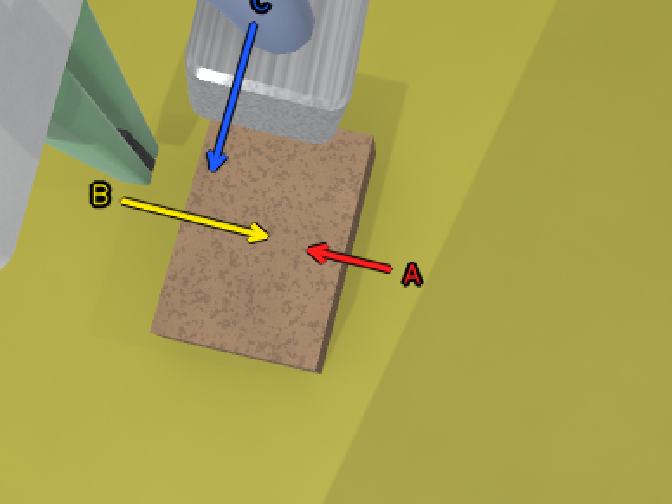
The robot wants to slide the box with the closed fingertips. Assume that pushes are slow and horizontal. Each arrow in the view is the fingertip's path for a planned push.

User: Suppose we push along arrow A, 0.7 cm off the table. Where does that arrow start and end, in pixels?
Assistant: From (388, 269) to (310, 250)

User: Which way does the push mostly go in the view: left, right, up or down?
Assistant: left

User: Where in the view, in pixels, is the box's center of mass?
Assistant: (268, 238)

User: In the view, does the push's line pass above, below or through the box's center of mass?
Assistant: Through it

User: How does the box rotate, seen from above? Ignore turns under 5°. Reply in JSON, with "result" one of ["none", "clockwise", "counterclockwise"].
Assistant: {"result": "none"}
